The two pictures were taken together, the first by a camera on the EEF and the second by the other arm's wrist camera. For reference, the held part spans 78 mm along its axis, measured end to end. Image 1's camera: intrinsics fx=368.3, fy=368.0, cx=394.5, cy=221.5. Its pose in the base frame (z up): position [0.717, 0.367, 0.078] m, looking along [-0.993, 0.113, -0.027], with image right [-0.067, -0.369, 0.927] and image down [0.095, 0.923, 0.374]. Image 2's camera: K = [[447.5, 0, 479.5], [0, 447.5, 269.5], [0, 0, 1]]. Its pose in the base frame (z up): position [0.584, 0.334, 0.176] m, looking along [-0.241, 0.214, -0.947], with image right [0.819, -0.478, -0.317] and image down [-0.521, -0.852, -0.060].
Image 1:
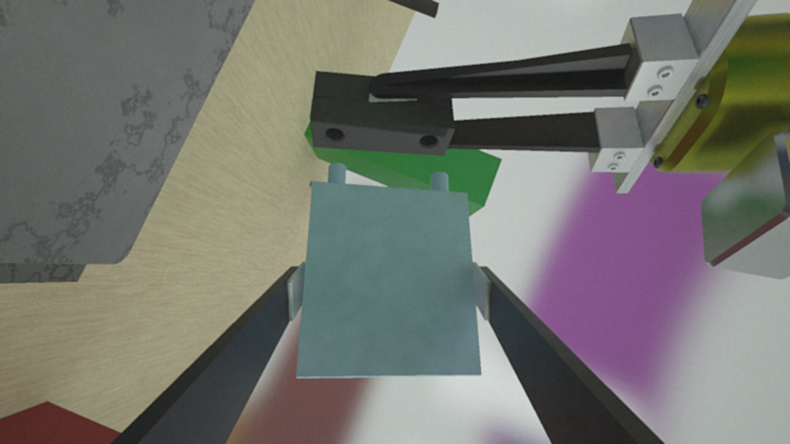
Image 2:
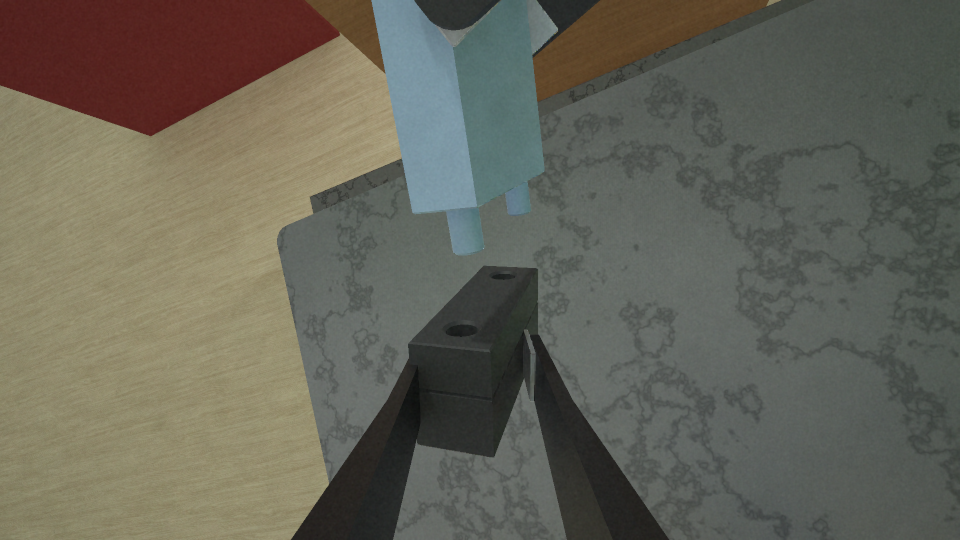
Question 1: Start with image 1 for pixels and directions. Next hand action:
Swing the held part's tail end 6° toward the viewer, pivoting on its tip. Twist it 4° anticlockwise, as seen from its tail end. Shift the held part 3.3 mm to the left and 4.8 mm away from the viewer. Then push it straight in.

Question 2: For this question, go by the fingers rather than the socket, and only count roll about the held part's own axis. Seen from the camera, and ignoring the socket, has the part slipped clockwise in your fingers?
Yes

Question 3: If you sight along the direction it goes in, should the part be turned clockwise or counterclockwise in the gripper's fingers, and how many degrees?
Counterclockwise, 10 degrees
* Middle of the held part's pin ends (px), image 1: (389, 170)
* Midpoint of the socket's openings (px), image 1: (381, 138)
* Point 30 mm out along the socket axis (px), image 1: (381, 196)
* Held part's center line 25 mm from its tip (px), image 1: (389, 227)
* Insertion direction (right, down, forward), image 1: [0.00, -0.89, 0.46]
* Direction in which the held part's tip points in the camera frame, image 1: [0.00, -0.94, 0.35]
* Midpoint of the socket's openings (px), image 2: (485, 297)
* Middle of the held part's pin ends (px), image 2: (498, 229)
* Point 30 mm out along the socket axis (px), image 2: (481, 192)
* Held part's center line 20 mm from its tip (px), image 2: (487, 152)
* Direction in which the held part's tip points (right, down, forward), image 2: [0.15, 0.95, 0.27]
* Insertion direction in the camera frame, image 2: [0.04, 0.95, 0.30]
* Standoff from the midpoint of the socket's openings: 20.5 mm
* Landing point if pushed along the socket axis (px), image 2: (500, 302)
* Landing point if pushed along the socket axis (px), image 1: (389, 131)

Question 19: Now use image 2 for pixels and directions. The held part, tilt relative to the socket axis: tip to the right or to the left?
Right
